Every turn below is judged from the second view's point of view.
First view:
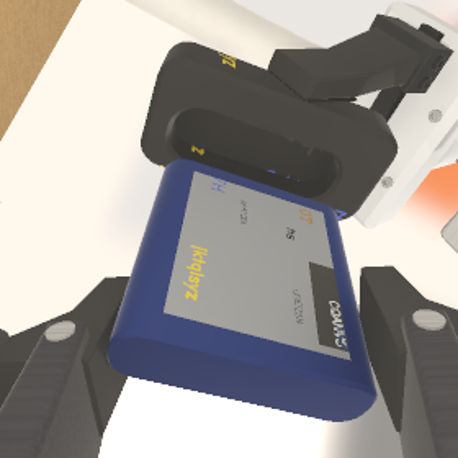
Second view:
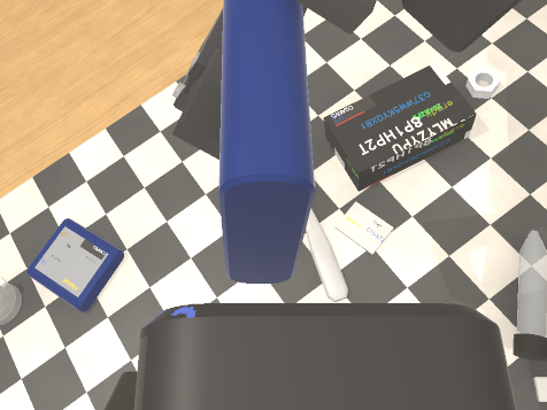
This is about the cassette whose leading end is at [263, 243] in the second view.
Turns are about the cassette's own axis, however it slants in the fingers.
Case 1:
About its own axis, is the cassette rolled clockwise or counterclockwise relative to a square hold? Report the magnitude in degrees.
25° counterclockwise
